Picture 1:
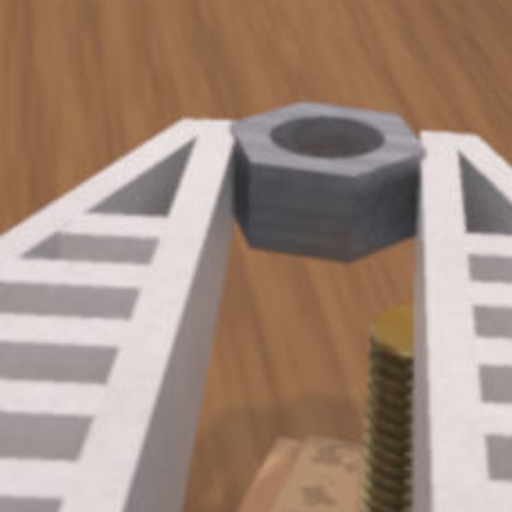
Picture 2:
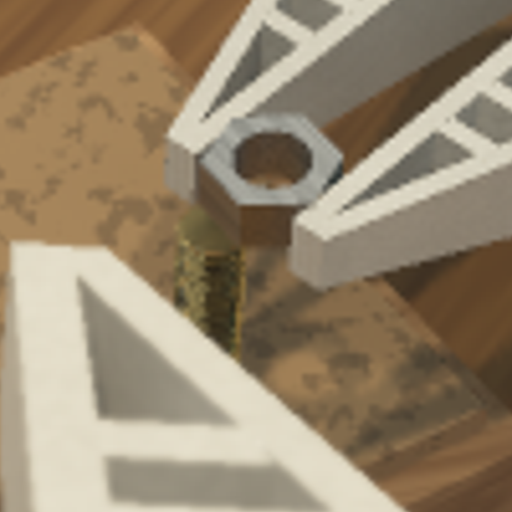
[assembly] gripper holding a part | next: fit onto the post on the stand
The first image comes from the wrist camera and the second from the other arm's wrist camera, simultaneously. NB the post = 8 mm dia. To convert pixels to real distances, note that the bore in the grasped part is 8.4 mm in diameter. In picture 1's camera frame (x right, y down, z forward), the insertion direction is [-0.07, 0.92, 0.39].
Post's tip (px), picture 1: [421, 328]
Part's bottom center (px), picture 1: [323, 222]
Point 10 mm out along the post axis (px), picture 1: [429, 211]
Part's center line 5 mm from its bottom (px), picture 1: [326, 159]
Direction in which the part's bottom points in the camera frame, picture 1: [-0.06, 0.94, 0.35]
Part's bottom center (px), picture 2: [270, 204]
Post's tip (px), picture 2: [212, 227]
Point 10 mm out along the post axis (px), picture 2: [216, 161]
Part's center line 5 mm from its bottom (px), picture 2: [271, 171]
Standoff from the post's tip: 8.7 mm
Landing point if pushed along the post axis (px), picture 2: [266, 262]
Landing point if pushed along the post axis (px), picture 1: [319, 324]
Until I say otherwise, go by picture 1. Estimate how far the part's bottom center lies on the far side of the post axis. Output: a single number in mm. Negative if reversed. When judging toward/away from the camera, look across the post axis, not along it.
-0.2
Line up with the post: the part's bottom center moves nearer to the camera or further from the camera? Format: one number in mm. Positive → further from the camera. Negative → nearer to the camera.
+0.2
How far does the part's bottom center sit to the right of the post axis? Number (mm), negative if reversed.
-7.7
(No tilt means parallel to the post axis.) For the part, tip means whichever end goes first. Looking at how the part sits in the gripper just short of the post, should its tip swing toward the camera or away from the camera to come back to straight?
Its tip should swing 2.9° away from the camera.
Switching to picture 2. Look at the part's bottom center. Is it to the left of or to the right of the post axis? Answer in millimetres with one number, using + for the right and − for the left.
+6.0
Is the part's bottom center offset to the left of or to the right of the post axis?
Right
